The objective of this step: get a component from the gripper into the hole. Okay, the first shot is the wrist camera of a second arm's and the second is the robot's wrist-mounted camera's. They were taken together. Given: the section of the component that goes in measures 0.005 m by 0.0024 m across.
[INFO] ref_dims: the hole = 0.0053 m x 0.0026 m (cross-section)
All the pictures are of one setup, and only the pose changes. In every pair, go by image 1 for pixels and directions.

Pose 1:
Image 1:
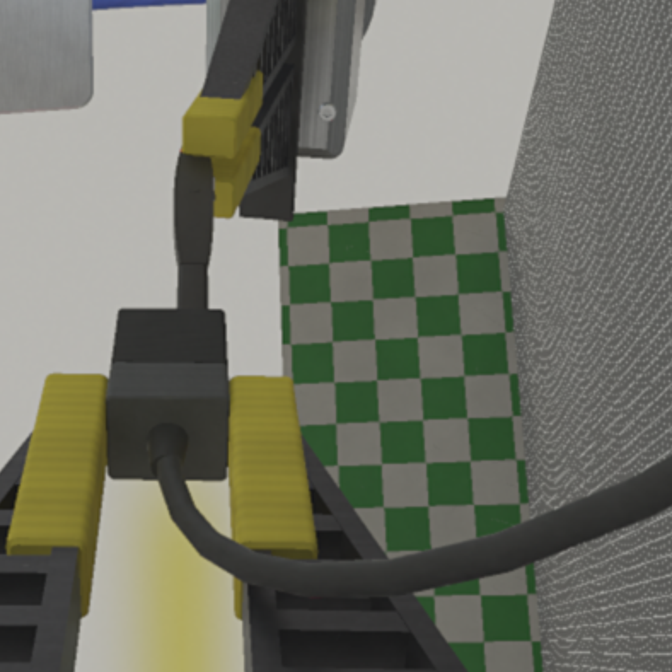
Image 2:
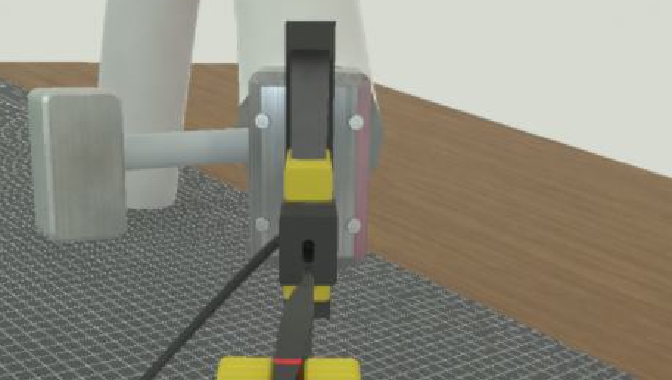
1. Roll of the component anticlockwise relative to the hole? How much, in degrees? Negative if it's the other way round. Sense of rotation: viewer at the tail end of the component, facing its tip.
0

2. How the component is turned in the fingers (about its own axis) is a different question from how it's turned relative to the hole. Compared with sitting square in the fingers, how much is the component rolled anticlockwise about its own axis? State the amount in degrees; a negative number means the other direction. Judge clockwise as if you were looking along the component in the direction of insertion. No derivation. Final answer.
0

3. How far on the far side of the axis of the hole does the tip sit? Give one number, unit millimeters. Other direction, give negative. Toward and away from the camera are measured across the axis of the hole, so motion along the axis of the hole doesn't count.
0.2

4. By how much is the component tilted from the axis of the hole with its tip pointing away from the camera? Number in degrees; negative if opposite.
3

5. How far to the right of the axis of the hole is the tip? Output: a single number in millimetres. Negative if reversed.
3.0

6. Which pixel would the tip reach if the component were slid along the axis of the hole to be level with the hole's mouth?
(192, 349)

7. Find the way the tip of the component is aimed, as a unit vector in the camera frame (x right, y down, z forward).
[-0.02, 0.54, -0.84]

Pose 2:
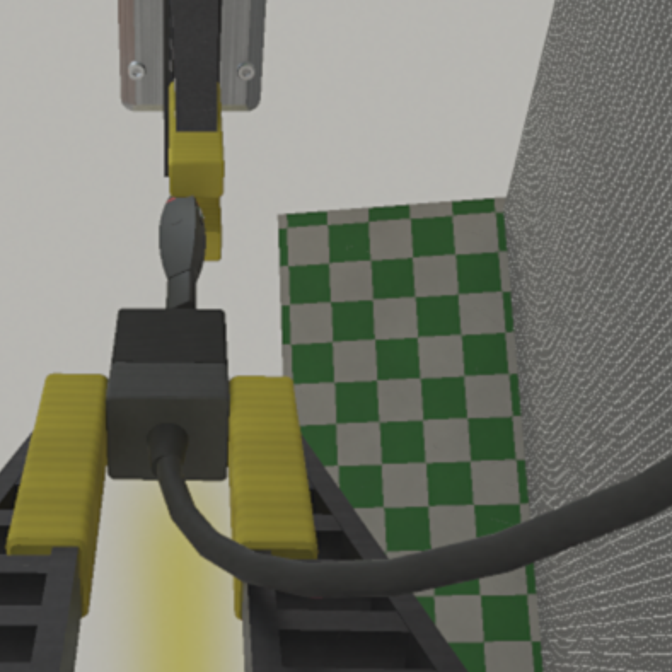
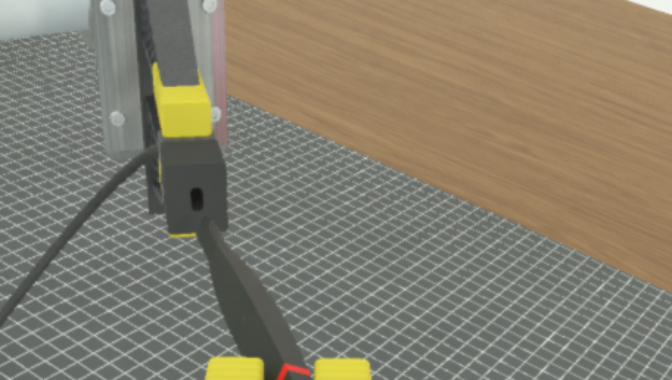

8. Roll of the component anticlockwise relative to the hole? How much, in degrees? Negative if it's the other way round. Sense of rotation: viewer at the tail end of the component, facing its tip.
-25

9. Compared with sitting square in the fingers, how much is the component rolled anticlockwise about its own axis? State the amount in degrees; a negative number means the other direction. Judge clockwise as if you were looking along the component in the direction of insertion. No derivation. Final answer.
-25

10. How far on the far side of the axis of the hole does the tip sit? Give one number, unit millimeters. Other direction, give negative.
0.3

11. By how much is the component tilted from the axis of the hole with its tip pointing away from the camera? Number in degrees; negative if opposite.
-6

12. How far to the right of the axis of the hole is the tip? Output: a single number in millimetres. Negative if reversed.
1.2

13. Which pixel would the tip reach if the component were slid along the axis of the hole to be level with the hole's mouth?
(180, 349)

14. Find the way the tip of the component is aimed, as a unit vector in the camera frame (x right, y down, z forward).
[-0.02, 0.40, -0.92]
